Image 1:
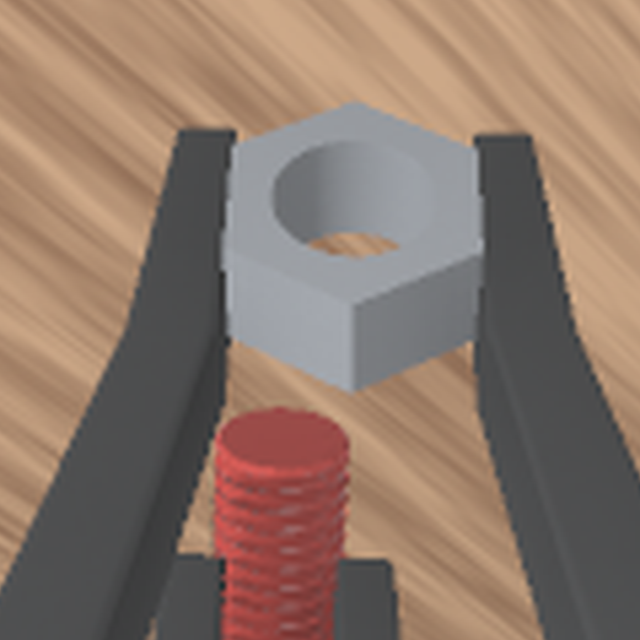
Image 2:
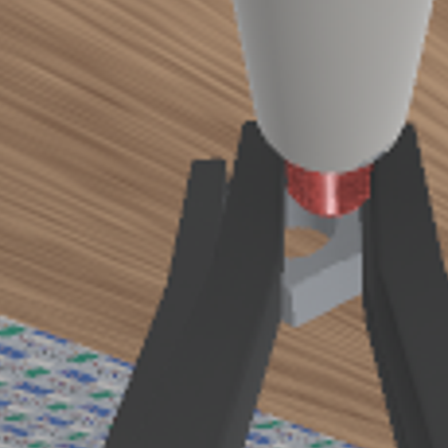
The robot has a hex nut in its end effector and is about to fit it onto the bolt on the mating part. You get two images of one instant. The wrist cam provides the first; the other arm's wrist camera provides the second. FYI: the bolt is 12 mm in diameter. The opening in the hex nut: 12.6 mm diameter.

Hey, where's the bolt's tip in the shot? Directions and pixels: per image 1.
(282, 437)

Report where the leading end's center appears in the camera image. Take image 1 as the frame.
(352, 288)

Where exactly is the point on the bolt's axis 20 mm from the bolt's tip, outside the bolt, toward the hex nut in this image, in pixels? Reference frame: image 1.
(290, 216)

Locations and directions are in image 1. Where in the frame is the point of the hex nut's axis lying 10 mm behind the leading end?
(354, 198)

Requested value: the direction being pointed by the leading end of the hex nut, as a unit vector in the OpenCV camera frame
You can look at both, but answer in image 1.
[-0.02, 0.69, 0.73]

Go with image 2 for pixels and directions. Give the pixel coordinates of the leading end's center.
(291, 220)

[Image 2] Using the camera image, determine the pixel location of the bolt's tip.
(330, 173)

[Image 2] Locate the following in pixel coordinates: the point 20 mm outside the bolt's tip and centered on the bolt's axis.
(329, 207)

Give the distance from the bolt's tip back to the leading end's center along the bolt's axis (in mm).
15.2 mm

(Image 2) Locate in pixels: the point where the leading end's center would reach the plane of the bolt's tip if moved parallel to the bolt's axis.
(288, 195)

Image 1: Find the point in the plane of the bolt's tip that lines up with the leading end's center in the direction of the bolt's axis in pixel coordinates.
(344, 455)

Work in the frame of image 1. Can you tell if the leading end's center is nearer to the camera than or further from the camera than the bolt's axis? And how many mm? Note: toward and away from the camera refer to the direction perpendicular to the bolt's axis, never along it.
Nearer, 2.9 mm

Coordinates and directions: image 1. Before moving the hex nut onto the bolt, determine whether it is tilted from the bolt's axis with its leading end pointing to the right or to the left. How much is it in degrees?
Right, 2 degrees

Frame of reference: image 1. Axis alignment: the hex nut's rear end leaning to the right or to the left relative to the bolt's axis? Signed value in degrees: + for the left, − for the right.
+2

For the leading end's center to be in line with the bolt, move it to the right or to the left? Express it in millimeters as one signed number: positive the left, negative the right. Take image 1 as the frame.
+5.3

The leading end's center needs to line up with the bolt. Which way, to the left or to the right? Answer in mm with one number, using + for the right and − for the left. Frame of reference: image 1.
-5.3

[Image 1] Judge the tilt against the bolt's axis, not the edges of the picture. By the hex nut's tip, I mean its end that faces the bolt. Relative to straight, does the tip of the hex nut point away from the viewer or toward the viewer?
away
